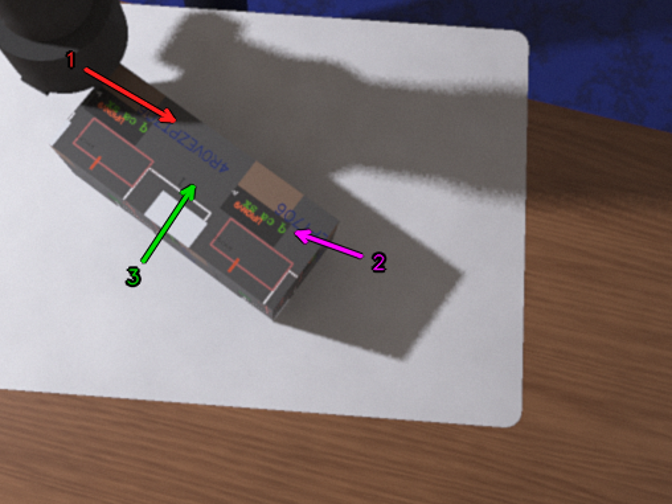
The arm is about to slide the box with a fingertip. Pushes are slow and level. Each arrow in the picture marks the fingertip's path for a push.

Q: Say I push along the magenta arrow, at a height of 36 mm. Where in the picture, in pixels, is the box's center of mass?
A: (197, 195)

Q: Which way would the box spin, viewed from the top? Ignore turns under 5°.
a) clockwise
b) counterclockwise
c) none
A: c
